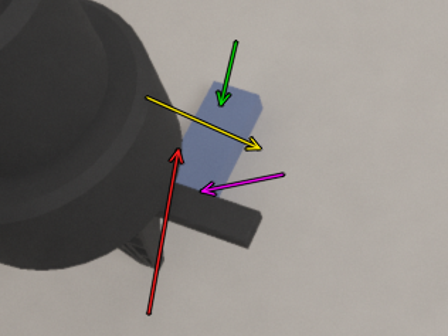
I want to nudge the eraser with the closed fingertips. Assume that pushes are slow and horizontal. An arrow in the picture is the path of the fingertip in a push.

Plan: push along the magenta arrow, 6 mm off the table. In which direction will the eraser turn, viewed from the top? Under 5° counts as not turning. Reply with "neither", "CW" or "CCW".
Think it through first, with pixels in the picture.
The push goes from (282, 174) to (202, 191).
In the picture, it goes mostly left.
The center of mass is at (212, 146).
The push's line passes below the center of mass.
Pushing left, below the center of mass, turns it clockwise.
Answer: CW
